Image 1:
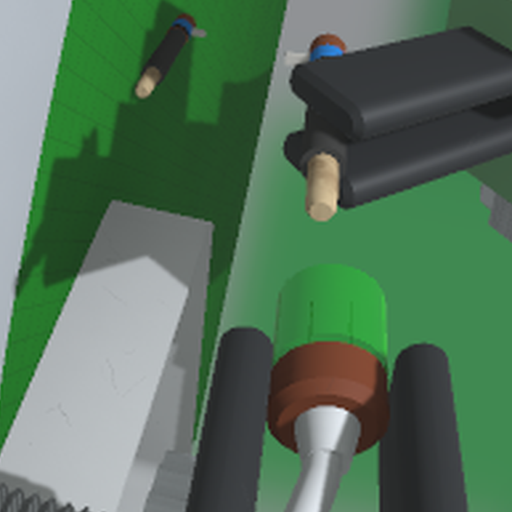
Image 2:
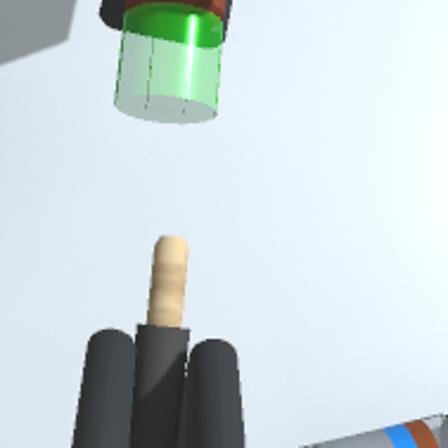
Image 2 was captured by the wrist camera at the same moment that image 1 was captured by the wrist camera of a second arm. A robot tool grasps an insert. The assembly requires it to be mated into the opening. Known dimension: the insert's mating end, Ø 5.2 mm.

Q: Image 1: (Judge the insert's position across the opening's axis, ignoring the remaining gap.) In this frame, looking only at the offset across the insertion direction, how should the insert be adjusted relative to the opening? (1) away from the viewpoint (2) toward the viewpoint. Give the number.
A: 1
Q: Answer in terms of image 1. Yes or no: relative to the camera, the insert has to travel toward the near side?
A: No
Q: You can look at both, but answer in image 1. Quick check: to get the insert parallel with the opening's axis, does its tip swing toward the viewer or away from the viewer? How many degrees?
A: 0 deg
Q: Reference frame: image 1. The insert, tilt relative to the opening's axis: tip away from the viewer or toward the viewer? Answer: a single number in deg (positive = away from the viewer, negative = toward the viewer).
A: 0
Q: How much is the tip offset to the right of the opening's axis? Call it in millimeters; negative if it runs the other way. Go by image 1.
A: -2.1
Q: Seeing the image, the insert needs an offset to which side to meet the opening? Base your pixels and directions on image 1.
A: The right
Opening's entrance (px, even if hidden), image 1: (331, 305)
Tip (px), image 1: (321, 212)
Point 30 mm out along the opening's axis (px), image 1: (334, 190)
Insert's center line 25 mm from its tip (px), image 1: (324, 132)
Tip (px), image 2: (172, 237)
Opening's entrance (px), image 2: (165, 110)
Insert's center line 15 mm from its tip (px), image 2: (162, 337)
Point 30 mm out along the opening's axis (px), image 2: (145, 307)
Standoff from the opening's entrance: 19.0 mm
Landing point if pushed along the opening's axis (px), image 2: (183, 116)
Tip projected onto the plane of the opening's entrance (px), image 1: (317, 288)
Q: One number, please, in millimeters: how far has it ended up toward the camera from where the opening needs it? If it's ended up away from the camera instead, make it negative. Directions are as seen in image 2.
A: -2.5 mm
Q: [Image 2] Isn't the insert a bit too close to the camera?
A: No
